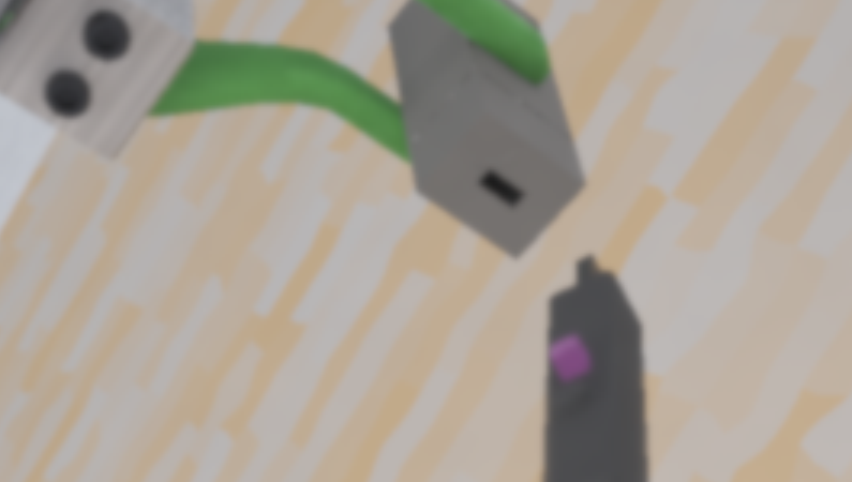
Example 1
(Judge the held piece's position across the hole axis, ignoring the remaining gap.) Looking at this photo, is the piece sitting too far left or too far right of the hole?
It's sitting too far right.
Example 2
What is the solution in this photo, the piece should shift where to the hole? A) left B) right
A
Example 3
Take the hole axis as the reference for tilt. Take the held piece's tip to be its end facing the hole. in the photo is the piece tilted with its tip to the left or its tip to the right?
right
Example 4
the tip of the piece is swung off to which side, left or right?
right
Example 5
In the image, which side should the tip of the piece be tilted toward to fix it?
Left
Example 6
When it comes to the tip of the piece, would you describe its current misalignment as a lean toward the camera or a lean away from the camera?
Away
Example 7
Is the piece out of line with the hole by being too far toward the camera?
Yes
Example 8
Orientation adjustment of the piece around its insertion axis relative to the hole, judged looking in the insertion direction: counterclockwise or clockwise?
counterclockwise
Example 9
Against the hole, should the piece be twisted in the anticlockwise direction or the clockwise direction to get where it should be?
anticlockwise
